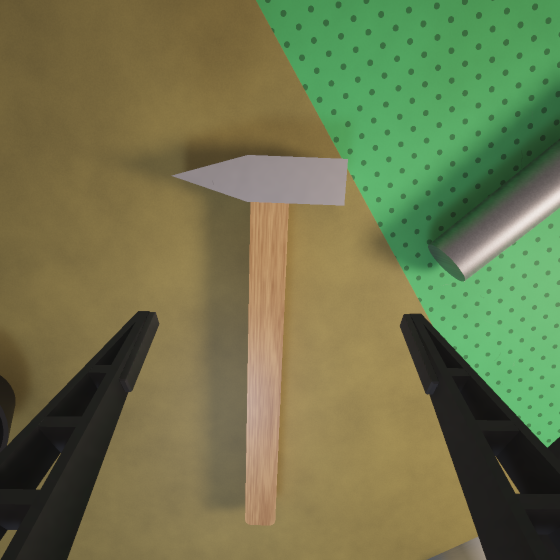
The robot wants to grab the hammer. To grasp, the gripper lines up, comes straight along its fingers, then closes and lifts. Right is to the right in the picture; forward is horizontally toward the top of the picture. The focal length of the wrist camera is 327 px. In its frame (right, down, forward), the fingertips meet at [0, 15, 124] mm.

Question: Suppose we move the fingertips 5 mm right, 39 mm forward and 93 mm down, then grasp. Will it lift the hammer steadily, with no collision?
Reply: Yes

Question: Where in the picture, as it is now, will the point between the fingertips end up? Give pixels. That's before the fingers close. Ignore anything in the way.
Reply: [287, 209]
